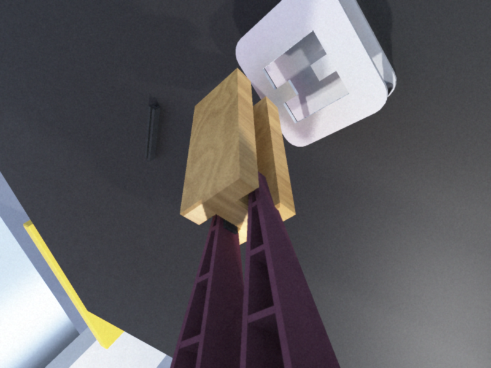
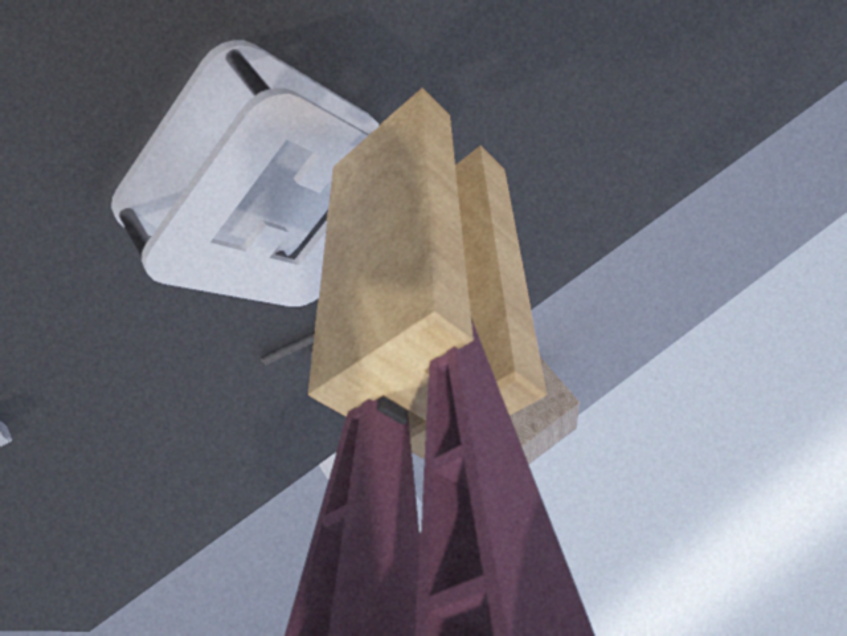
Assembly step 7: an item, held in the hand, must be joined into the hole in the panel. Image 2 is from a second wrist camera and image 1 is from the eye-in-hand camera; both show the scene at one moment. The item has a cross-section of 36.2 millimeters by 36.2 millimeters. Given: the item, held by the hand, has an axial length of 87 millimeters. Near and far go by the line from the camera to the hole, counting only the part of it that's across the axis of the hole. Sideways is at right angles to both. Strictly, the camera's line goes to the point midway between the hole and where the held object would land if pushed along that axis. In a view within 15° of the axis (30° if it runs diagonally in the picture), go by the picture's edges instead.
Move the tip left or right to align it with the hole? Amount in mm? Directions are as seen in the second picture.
Left, 38.3 mm
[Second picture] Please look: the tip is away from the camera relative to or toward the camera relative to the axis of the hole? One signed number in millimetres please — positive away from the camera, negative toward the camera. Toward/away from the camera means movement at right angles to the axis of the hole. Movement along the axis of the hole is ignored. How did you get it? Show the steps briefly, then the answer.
The second picture: tip at (419, 165), hole at (293, 209)
The first picture: tip at (236, 105), hole at (303, 80)
Let g be the gap along the axis, d the offset away from the second picture's camera, and s the offset to the right in the second picture
s ≈ 38.3 mm
In the second picture it looks 11.4 mm out along the axis: 0.77 g + 0.63 d - 0.07 s = 11.4
In the first picture it looks -11.3 mm across the axis (down is positive): -0.95 d - 0.33 s = -11.3
Solving: g = 19.4 mm, d = -1.4 mm
Answer: -1.4
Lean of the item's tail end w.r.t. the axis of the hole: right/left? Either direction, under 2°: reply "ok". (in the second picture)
Left
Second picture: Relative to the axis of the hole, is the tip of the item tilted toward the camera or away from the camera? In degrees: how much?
Away, 25°
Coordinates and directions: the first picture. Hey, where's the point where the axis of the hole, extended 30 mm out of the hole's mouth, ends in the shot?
(281, 96)
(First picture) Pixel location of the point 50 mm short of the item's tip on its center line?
(237, 160)
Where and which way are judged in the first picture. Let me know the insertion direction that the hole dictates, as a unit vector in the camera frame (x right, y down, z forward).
[0.51, -0.50, 0.70]
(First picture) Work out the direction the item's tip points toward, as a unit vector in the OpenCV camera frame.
[-0.03, -0.73, 0.69]
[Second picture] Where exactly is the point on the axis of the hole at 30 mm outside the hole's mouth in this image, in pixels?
(341, 273)
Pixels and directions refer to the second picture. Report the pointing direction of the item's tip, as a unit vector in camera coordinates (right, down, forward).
[-0.03, -0.73, 0.69]
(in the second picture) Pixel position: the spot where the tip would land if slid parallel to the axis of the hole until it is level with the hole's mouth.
(384, 128)
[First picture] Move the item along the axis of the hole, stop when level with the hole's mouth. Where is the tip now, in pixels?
(251, 96)
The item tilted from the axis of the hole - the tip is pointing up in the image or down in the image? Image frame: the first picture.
Up
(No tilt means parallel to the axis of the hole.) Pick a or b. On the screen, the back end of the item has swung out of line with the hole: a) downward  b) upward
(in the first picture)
a
